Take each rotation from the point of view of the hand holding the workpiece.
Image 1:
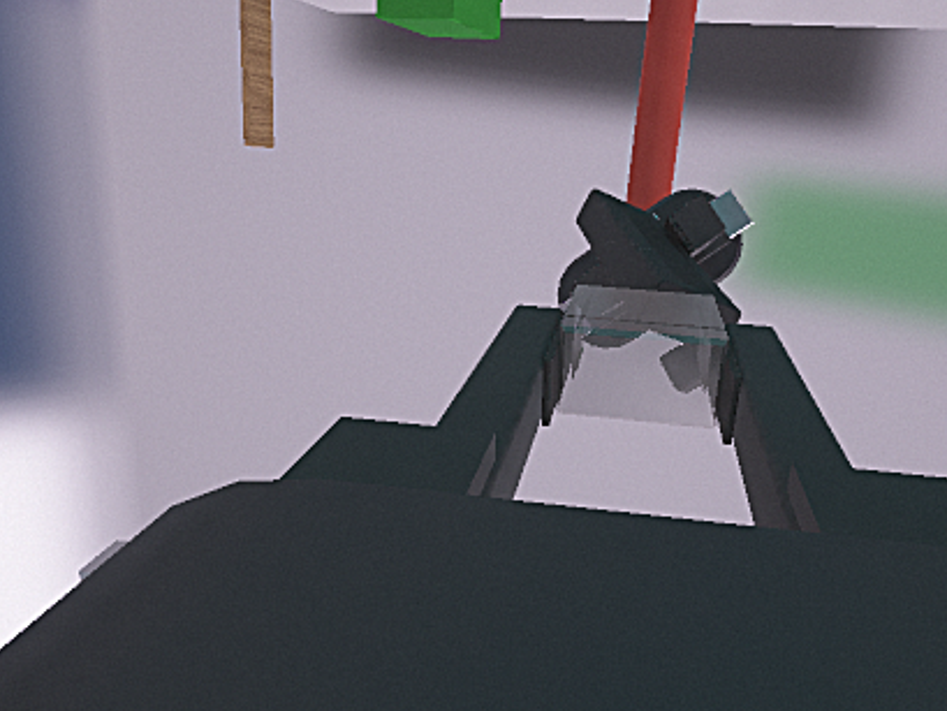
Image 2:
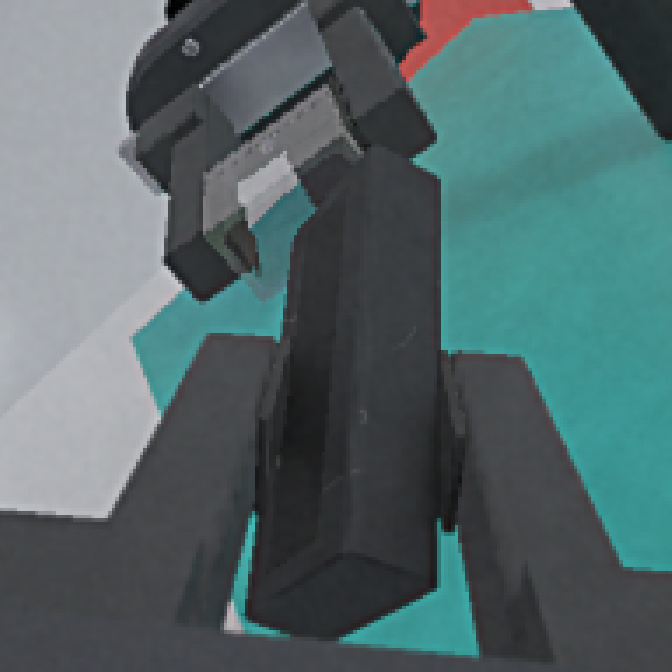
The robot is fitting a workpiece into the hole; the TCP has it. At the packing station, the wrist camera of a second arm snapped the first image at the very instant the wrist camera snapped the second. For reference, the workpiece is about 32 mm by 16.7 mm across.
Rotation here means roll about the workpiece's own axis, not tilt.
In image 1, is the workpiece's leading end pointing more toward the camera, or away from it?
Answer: Toward
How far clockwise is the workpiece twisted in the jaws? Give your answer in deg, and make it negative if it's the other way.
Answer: +29.7
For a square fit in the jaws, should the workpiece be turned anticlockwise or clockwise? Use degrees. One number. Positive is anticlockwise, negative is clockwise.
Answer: +29.7
